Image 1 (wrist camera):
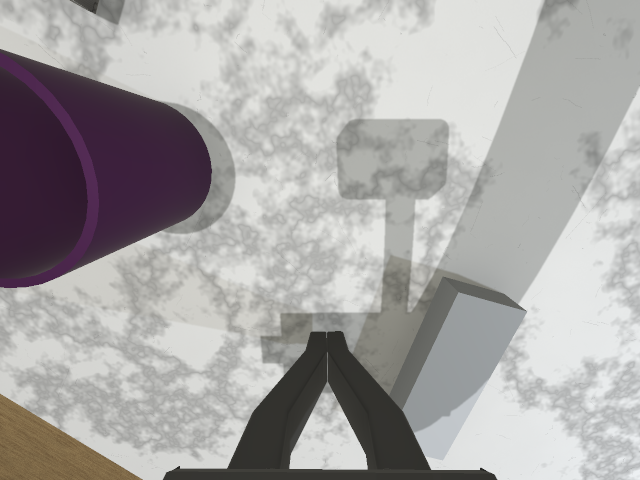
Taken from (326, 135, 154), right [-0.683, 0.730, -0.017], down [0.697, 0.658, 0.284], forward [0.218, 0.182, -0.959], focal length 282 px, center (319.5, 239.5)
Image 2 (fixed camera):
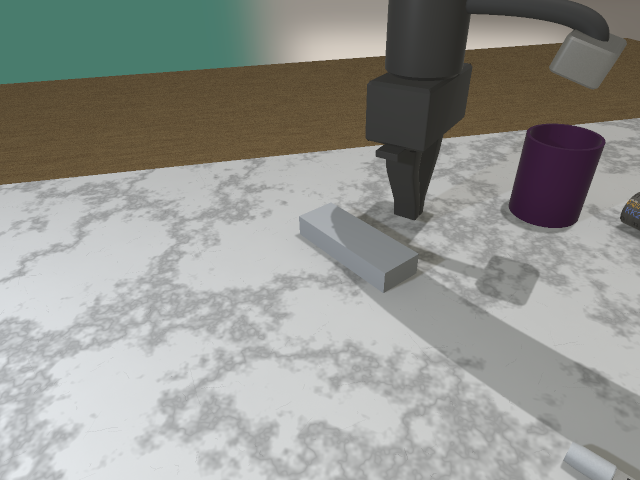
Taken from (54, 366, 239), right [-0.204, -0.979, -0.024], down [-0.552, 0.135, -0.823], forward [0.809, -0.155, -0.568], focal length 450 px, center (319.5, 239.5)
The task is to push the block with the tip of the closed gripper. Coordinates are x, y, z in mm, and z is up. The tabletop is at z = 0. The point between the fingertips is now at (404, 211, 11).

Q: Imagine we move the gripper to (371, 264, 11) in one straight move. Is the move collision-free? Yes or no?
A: No
